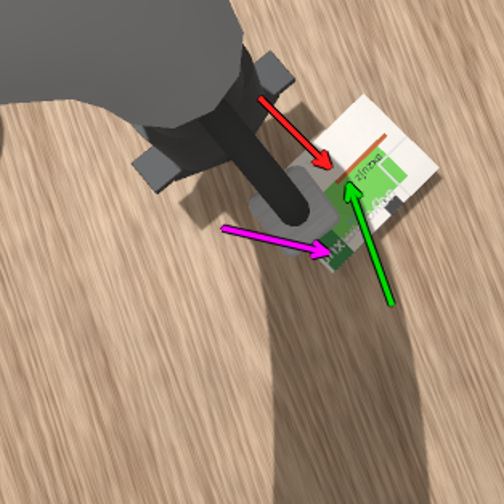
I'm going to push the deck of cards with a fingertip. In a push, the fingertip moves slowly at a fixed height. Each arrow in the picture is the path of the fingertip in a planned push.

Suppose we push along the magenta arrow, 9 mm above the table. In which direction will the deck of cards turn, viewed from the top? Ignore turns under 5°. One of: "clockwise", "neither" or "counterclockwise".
counterclockwise
